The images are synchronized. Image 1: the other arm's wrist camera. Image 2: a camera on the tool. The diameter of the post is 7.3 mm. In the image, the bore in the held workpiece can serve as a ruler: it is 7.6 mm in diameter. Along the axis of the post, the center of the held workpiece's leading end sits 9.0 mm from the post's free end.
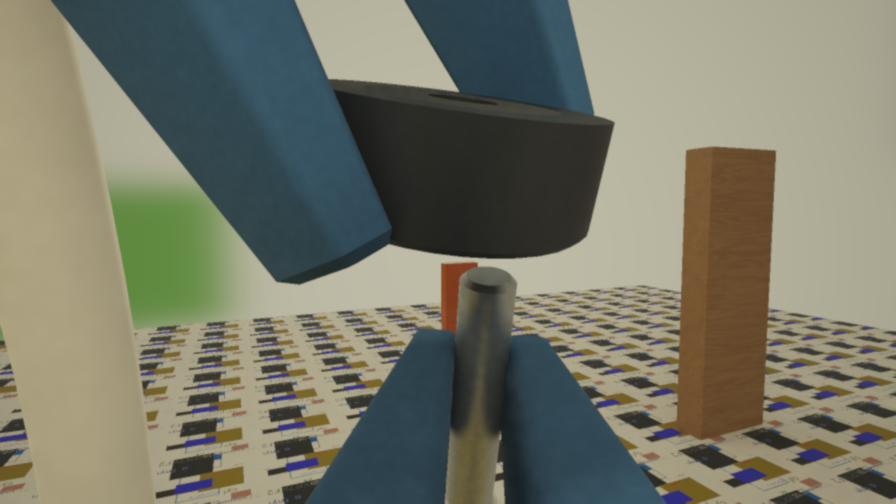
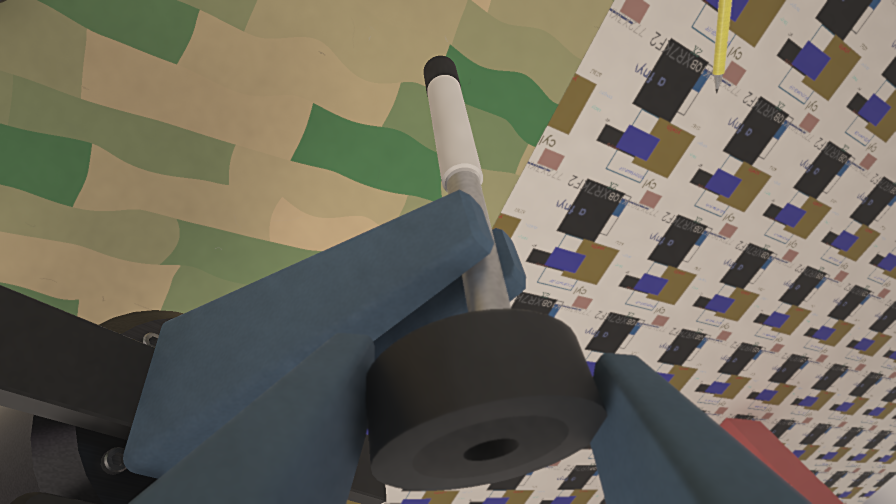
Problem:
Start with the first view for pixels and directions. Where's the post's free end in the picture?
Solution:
[488, 275]
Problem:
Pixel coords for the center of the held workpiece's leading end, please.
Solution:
[448, 209]
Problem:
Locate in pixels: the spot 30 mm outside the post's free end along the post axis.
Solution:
[512, 11]
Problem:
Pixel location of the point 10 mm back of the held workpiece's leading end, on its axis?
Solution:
[460, 120]
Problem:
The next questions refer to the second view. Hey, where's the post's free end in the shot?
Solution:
[492, 326]
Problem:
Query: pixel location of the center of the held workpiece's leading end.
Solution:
[471, 367]
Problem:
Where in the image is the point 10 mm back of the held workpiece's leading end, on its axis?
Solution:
[487, 433]
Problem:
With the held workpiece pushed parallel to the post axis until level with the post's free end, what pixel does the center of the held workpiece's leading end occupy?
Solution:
[463, 317]
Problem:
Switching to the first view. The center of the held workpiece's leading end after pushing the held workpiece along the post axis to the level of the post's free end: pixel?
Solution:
[444, 279]
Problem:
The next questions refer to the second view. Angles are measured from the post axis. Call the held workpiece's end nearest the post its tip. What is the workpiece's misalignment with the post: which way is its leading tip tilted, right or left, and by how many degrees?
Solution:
Left, 4 degrees
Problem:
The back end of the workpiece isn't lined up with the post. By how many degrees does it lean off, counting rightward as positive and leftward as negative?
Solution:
+4°
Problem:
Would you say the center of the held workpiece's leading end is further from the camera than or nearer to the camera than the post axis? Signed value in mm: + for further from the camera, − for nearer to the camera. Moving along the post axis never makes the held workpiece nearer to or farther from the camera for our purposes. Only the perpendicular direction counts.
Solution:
-3.9
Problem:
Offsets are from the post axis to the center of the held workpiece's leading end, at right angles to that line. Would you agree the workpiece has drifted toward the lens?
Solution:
Yes
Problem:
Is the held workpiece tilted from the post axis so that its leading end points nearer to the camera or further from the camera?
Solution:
nearer
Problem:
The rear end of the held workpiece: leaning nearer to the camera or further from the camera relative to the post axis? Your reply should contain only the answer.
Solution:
further
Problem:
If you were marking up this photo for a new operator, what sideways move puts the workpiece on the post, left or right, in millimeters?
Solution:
Right, 4.4 mm
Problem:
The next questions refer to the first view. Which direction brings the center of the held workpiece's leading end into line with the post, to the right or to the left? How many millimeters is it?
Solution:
5.4 mm right
